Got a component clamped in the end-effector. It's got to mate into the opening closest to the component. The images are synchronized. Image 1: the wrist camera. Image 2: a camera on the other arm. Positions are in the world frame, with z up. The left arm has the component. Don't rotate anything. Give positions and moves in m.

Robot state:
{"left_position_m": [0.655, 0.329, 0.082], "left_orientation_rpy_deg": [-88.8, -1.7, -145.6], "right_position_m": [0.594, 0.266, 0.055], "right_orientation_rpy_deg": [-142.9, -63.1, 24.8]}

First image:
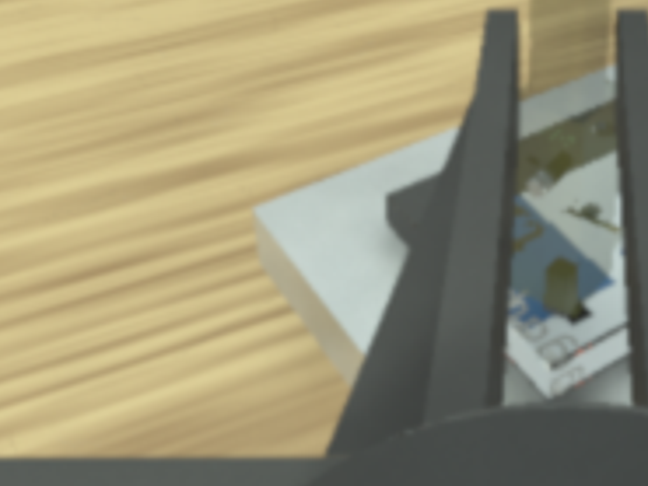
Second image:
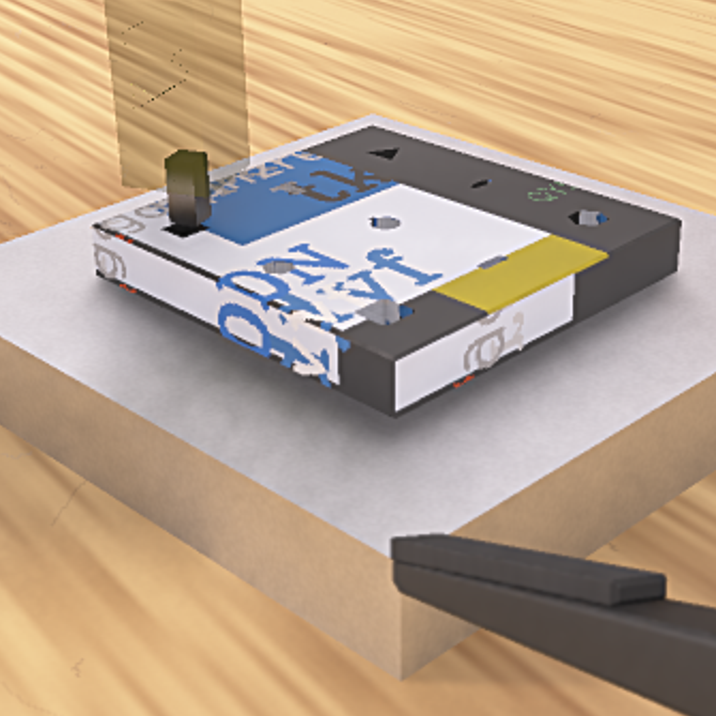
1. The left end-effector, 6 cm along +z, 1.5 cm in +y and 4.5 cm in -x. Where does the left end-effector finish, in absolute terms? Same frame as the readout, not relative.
[0.610, 0.344, 0.142]
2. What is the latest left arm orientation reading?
[-88.8, -1.7, -145.6]
